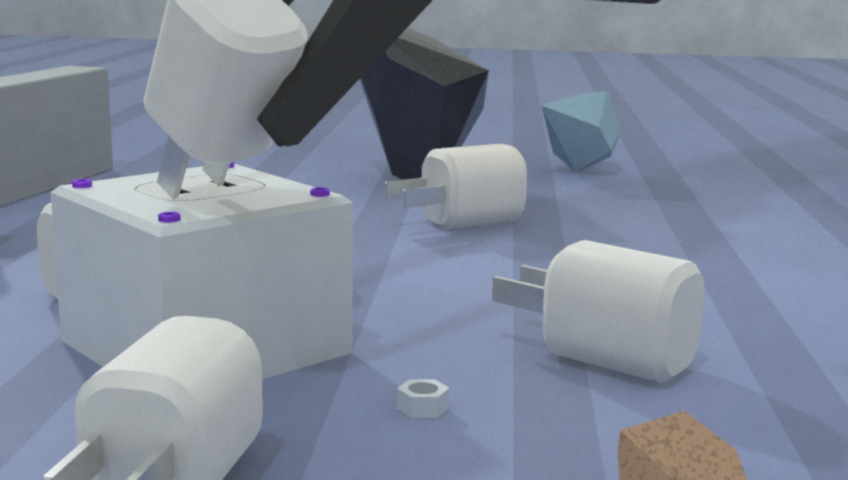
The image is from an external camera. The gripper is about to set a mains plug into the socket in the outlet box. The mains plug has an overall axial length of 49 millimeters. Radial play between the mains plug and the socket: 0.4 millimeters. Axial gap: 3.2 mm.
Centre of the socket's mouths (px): (200, 186)
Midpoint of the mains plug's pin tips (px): (189, 184)
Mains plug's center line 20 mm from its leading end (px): (210, 115)
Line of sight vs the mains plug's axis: 52°
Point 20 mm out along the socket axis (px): (198, 103)
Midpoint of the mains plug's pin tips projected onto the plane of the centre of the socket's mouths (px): (190, 198)
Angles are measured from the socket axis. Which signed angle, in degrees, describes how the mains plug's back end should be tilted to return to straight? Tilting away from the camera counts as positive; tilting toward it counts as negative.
+27°
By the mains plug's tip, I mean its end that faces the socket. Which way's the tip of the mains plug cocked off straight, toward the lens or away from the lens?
Away
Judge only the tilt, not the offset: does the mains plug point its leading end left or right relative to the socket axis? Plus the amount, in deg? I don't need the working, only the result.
Left, 14°
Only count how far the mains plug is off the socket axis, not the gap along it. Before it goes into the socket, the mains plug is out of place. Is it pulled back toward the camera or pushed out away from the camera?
Pulled back
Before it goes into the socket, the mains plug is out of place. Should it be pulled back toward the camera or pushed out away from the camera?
Pushed out
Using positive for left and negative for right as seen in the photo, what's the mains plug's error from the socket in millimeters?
+2.5 mm
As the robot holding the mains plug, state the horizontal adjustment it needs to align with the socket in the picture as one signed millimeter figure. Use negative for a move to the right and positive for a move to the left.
-2.5 mm
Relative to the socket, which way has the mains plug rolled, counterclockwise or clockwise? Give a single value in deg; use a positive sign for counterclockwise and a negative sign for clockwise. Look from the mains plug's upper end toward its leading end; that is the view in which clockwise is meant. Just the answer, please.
8
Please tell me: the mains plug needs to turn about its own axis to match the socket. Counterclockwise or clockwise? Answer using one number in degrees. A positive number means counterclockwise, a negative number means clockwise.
-8
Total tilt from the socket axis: 30°
